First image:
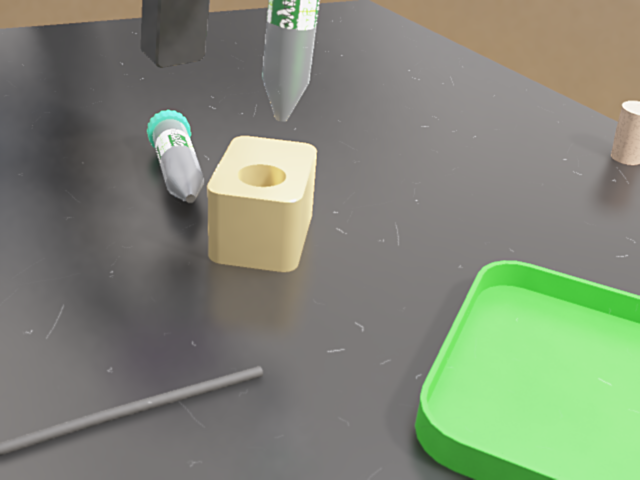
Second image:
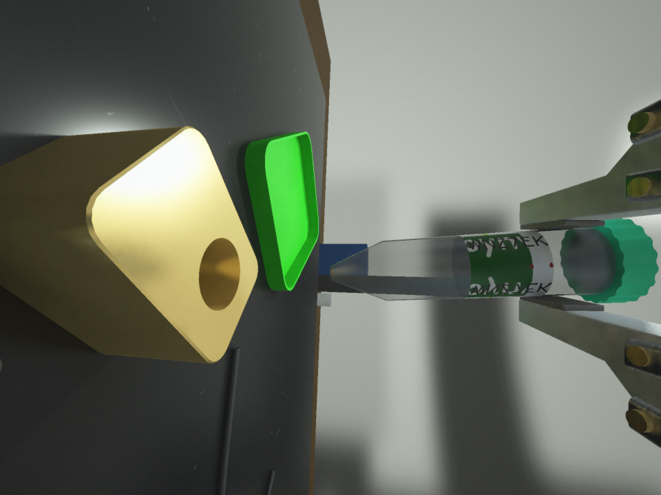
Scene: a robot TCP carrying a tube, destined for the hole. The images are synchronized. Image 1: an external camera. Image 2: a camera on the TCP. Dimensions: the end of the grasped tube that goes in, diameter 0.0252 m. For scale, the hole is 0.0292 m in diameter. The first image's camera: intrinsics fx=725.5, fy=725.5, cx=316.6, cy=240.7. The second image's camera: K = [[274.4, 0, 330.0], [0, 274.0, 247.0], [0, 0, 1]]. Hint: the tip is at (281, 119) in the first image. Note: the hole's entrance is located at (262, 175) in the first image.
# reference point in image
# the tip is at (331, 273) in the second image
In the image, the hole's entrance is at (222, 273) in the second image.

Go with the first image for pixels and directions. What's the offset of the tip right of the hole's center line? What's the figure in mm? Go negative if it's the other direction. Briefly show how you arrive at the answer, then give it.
Tip at (281, 119), hole at (262, 175)
Gap along the axis ≈ 41.9 mm
Pushed straight in, it lands at (278, 186)
Its miss has a component of 16.4 px right
Scale that way ≈ 1.71 px/mm
Offset = 16.4 / 1.71 = 9.6 mm
Answer: 9.6

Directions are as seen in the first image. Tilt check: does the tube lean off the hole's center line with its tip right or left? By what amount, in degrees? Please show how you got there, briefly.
Tip at (281, 119)
50 mm back along its center line: (291, 27)
If it were straight, that would be at (285, 28)
The difference has a component of 5.7 px right
At about 1.96 px/mm, that's 5.7 / 1.96 = 2.9 mm
Its back end leans asin(2.9 / 50) = 3° that way, so its tip points left
Answer: 3 deg left

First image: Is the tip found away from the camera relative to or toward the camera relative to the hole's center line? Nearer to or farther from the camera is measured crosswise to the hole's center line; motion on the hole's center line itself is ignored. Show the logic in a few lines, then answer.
The first image: tip at (281, 119), hole at (262, 175)
The second image: tip at (331, 273), hole at (222, 273)
Let g be the gap along the axis, d the offset away from the first image's camera, and s the offset to the right in the first image
s ≈ 9.6 mm
In the first image it looks 30.9 mm out along the axis: 0.88 g + 0.47 d - 0.01 s = 30.9
In the second image it looks 44.1 mm out along the axis: 0.85 g - 0.45 d + 0.27 s = 44.1
Solving: g = 42.1 mm, d = -12.8 mm
Answer: toward

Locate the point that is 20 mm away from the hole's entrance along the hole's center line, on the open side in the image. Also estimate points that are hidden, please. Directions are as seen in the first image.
(263, 144)

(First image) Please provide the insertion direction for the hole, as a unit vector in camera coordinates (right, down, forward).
[-0.07, 0.84, 0.54]

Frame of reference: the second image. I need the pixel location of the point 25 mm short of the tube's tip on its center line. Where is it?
(390, 270)

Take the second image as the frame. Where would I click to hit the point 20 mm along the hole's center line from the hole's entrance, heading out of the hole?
(269, 275)

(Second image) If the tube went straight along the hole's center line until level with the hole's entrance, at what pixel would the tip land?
(241, 271)
